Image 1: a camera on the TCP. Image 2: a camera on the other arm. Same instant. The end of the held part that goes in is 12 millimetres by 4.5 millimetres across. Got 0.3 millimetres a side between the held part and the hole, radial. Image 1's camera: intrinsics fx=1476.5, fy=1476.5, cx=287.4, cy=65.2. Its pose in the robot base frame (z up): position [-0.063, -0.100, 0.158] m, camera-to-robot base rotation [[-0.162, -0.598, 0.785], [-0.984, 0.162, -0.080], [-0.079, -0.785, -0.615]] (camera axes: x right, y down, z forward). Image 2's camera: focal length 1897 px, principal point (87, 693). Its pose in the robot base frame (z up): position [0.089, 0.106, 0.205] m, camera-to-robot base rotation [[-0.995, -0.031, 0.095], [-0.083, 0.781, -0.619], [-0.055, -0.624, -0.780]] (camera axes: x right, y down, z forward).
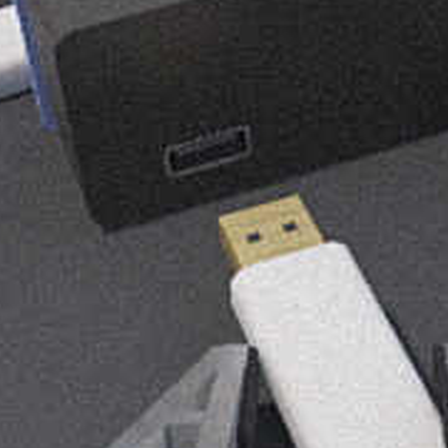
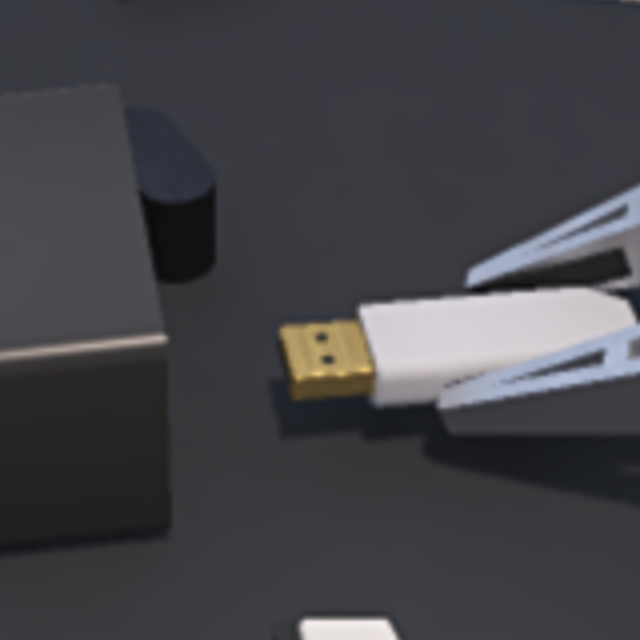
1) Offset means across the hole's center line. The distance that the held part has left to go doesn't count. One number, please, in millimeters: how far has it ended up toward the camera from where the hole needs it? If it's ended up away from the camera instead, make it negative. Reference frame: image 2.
+1.0 mm
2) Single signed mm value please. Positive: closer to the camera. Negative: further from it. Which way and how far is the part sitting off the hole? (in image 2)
1.0
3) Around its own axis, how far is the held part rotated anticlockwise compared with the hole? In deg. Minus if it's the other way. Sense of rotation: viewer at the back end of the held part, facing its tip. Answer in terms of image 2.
-2
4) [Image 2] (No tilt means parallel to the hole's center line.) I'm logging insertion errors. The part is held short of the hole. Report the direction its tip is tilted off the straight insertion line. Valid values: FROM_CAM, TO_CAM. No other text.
TO_CAM
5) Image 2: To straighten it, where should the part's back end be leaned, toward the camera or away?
It should be leaned toward the camera.
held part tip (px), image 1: (259, 216)
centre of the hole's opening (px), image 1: (208, 152)
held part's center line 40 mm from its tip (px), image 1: (369, 434)
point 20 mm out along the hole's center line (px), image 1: (249, 237)
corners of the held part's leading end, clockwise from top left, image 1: (217, 216), (298, 193), (299, 216), (219, 239)
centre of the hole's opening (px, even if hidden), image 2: (154, 402)
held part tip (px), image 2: (285, 363)
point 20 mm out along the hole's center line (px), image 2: (287, 388)
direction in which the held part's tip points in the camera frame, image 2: [-0.99, 0.09, -0.05]
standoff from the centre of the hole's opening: 2.00 cm
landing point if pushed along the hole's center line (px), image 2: (152, 377)
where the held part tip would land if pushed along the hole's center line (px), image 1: (216, 132)
